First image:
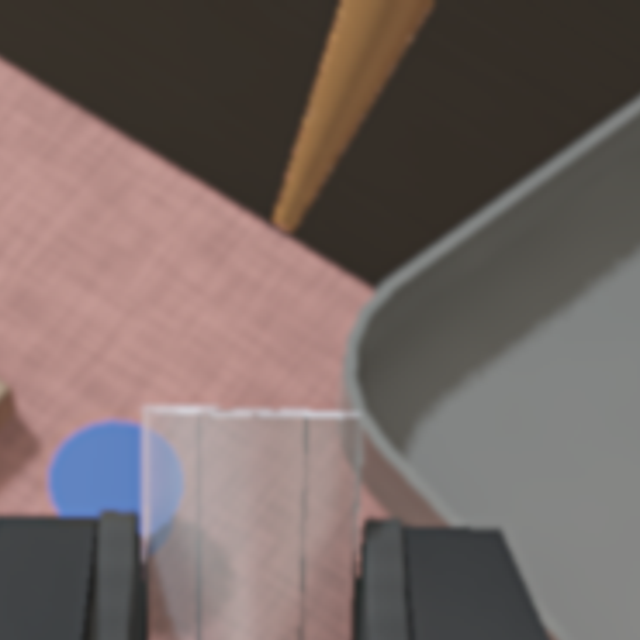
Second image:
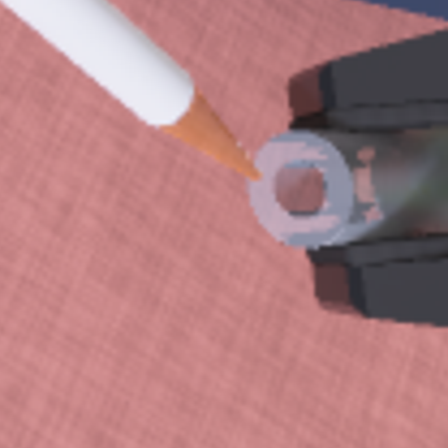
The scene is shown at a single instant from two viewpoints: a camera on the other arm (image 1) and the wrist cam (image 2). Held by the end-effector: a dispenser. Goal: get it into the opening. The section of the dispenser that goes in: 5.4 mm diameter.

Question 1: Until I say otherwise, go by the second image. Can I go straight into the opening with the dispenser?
Not yet. Swing the dispenser's back end 24° down in the image and 4° toward the camera, pivoting on its leading end. Shift the dispenser 1.4 mm down in the image. Then guide it straight in.
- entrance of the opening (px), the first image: [253, 412]
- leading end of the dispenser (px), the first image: [282, 227]
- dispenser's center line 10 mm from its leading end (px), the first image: [365, 46]
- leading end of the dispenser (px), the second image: [257, 176]
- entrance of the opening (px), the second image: [299, 188]
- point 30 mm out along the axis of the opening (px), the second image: [168, 196]
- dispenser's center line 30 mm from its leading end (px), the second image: [99, 38]
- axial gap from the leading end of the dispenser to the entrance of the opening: 9.7 mm
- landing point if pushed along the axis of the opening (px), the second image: [294, 175]
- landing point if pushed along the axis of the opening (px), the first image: [279, 413]
